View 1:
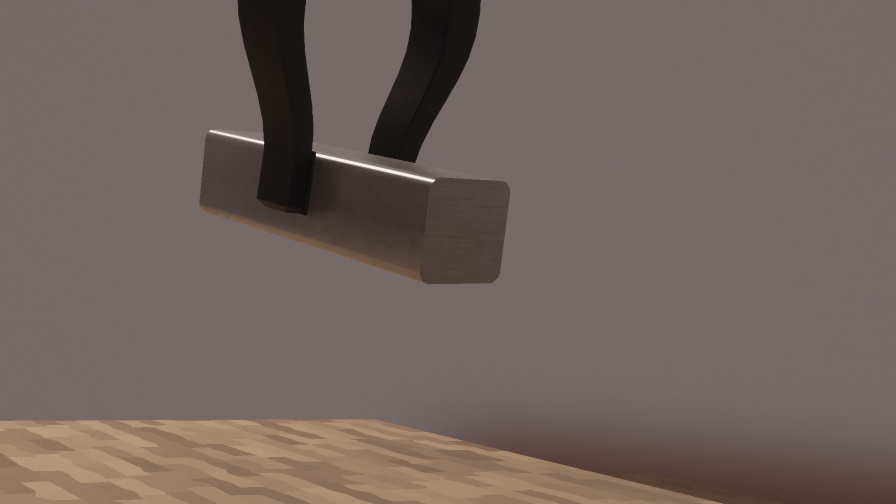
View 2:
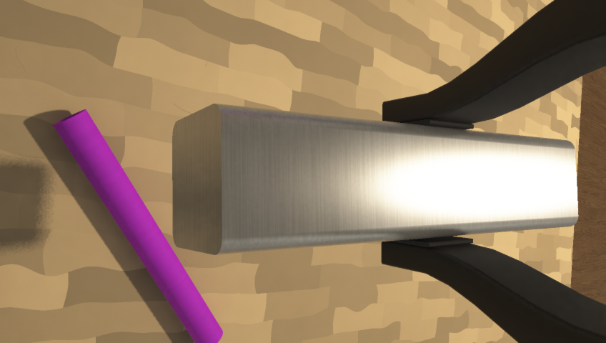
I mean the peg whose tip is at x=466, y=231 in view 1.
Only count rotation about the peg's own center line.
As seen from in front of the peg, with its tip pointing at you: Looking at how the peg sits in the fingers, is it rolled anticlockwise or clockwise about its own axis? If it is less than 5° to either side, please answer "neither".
neither

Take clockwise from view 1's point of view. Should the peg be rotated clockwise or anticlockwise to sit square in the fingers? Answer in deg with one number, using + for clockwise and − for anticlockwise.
3

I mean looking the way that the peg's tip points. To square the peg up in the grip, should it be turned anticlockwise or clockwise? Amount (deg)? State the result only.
3° anticlockwise
